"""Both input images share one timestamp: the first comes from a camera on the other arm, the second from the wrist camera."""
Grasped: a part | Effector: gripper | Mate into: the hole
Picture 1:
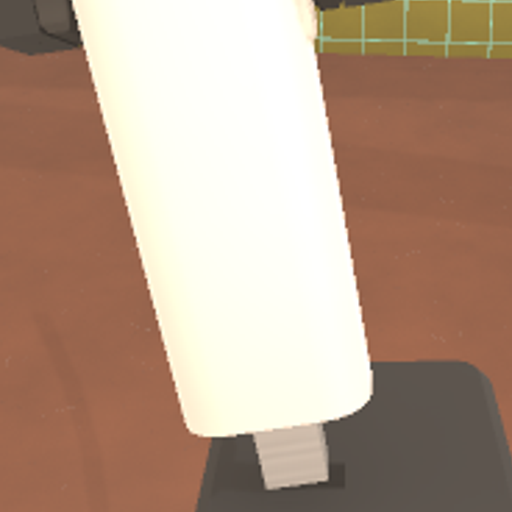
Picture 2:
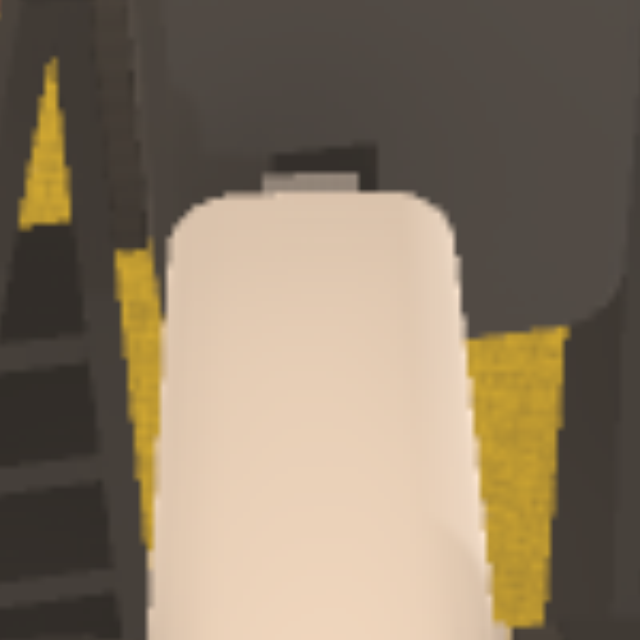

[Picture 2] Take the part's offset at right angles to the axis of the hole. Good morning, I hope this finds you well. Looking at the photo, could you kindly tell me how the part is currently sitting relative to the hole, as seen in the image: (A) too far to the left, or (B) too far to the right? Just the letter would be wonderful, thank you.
A
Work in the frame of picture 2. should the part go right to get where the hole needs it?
yes
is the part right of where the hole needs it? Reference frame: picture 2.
no
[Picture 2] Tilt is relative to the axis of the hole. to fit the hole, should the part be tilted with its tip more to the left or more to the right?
left
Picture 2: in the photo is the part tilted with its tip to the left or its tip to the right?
right
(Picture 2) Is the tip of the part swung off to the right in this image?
Yes.
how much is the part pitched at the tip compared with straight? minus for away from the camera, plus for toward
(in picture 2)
-4.2°
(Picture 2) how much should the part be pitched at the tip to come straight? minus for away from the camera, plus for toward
+4.2°
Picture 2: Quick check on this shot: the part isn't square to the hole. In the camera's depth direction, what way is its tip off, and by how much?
Away from the camera, 4.2°
